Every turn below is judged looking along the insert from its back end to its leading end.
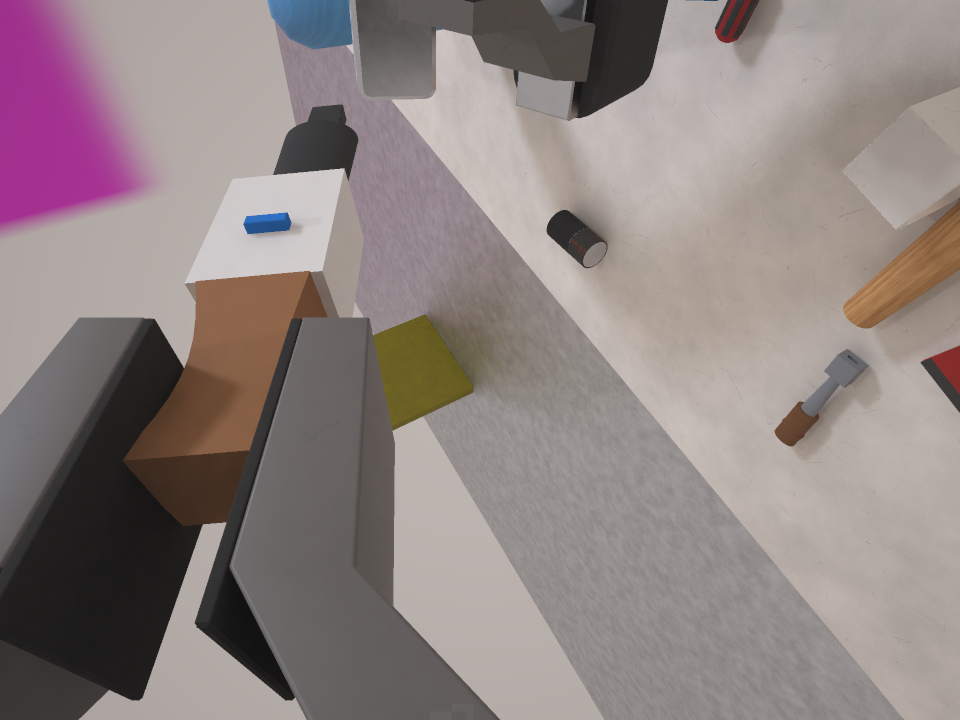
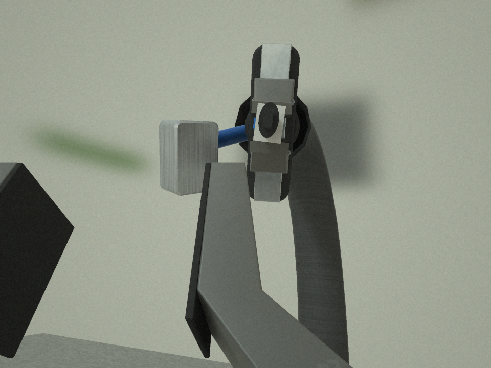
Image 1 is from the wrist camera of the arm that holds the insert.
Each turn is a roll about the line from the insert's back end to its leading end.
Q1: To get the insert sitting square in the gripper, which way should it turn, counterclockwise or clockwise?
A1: clockwise
